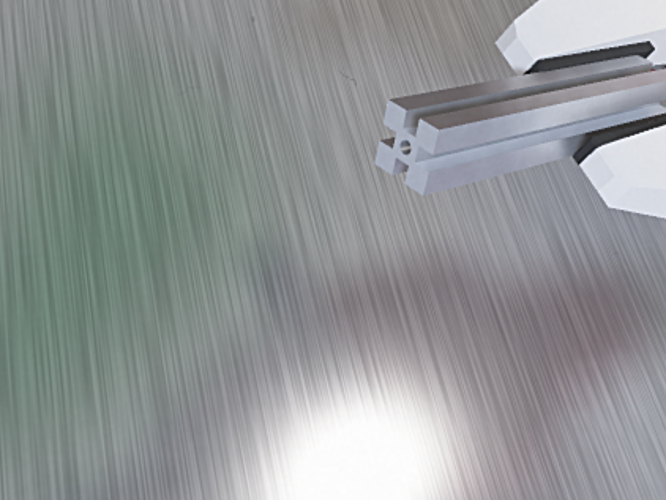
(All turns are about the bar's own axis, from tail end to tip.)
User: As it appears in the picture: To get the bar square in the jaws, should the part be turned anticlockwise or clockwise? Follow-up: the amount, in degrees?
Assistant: 28 deg clockwise
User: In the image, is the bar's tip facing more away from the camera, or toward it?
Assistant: toward
